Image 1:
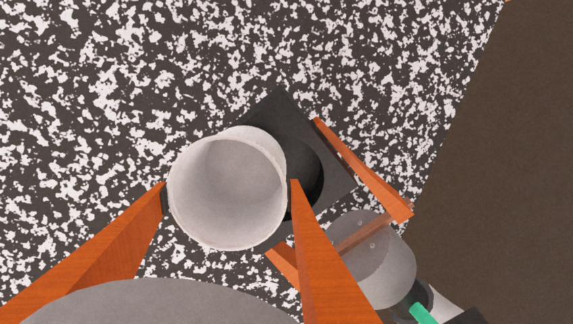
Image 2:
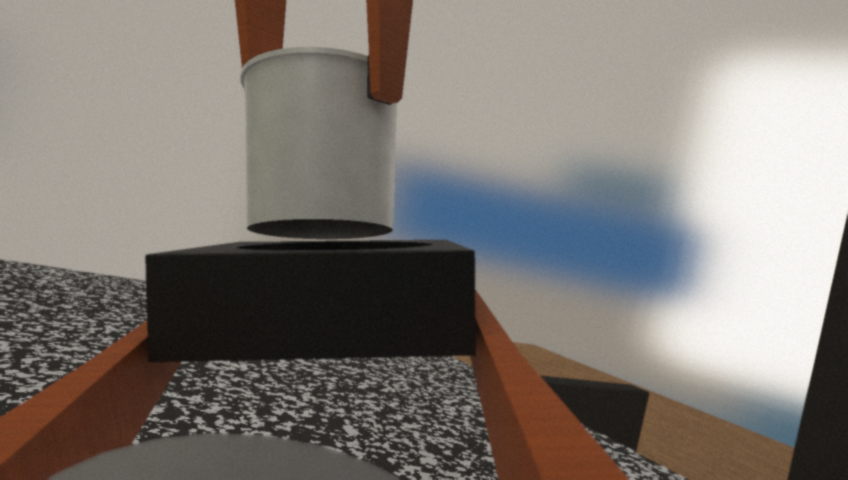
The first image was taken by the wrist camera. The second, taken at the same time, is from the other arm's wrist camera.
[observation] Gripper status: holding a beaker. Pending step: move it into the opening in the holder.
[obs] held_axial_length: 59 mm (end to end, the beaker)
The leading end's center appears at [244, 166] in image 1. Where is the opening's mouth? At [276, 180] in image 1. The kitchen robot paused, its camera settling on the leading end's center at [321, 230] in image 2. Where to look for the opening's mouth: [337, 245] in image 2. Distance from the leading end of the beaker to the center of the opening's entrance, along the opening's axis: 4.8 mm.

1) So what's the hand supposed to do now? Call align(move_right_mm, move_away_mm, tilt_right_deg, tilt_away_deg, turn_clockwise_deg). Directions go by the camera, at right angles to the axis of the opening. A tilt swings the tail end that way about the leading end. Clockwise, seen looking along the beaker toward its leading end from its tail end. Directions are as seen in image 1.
align(21.7, 11.1, 6, 7, 0)
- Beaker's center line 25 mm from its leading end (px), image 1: [238, 177]
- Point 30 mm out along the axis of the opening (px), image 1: [277, 200]
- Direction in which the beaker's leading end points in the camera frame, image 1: [0.05, -0.24, 0.97]
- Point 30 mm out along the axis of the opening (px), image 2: [336, 157]
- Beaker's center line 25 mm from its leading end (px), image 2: [322, 166]
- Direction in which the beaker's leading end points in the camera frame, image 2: [0.01, 0.99, -0.12]
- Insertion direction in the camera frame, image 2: [0.01, 1.00, 0.04]
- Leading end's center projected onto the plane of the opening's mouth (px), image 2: [321, 242]
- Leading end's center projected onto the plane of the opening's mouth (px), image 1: [245, 164]
